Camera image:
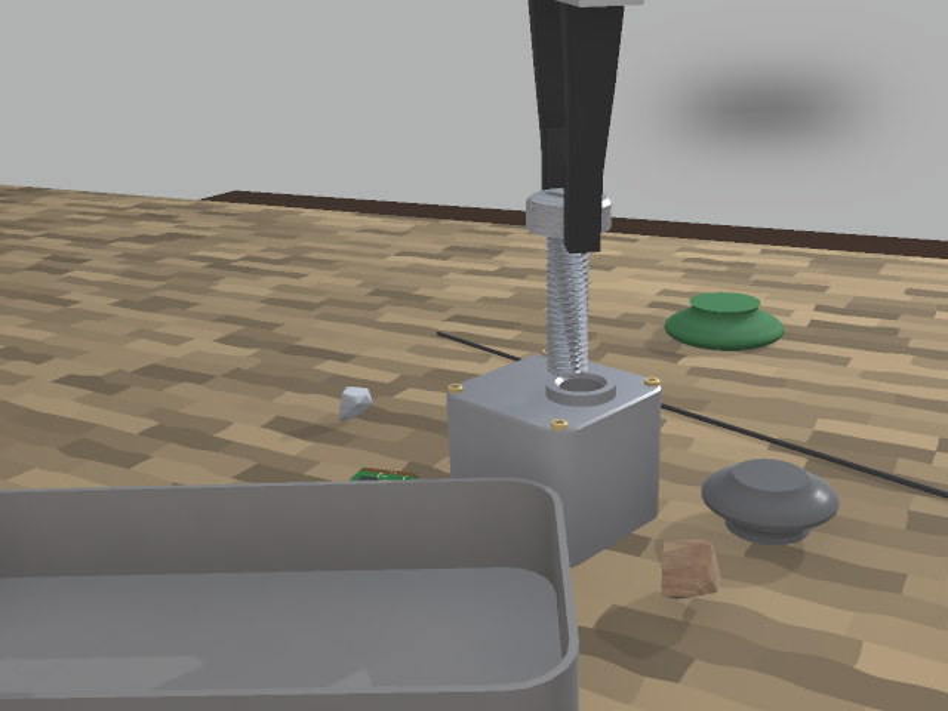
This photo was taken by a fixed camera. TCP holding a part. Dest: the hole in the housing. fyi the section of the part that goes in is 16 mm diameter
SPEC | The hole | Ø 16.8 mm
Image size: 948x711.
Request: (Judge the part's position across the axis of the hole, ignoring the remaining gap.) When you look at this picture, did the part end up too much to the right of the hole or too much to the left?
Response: left

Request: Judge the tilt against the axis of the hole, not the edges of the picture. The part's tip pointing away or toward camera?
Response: away
